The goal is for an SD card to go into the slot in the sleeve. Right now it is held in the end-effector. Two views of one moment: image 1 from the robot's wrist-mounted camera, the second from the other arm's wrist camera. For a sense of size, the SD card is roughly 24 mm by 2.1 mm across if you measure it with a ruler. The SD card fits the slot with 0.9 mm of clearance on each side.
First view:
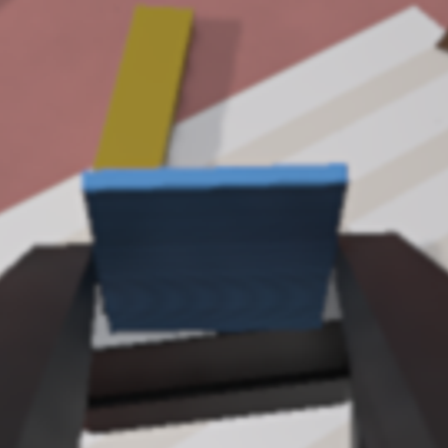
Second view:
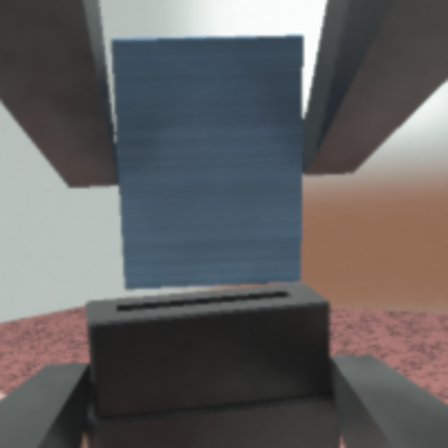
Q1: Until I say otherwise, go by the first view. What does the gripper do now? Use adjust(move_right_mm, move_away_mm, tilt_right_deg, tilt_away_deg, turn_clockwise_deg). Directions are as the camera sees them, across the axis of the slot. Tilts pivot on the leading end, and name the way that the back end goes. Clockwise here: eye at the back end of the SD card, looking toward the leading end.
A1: adjust(-0.7, 6.7, -1, 1, -5)
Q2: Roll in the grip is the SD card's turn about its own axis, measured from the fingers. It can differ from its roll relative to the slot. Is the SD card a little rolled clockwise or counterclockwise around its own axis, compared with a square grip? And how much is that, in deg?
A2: 0°
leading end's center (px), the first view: (214, 323)
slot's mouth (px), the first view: (206, 288)
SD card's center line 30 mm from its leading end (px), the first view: (214, 187)
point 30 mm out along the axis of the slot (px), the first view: (198, 146)
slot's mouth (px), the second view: (204, 301)
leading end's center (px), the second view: (212, 284)
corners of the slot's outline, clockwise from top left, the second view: (115, 305), (286, 290), (293, 296), (117, 312)
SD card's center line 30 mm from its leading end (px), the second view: (207, 53)
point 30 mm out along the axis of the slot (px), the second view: (194, 88)
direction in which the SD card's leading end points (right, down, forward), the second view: [0.03, 0.96, 0.28]
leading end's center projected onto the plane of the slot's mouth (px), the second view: (214, 312)
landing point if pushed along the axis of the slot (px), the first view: (215, 338)
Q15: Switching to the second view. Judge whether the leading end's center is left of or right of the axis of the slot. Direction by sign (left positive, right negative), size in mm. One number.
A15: -1.3
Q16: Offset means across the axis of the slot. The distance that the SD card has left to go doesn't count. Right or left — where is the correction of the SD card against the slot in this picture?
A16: Left
